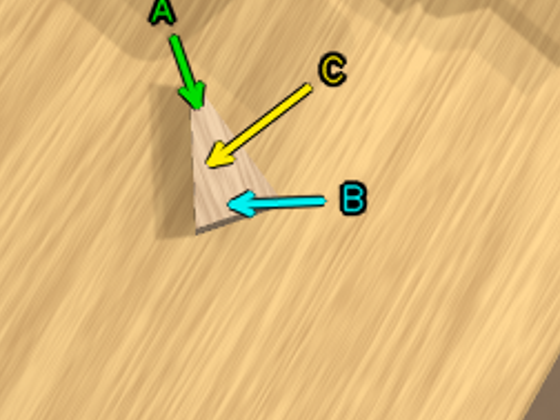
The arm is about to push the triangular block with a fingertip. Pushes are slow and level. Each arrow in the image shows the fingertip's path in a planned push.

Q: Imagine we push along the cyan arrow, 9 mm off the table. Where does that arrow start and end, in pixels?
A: From [321, 200] to [233, 204]

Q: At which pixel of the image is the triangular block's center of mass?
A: [221, 171]

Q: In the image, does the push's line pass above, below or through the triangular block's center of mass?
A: Below it

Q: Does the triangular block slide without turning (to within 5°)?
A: No.
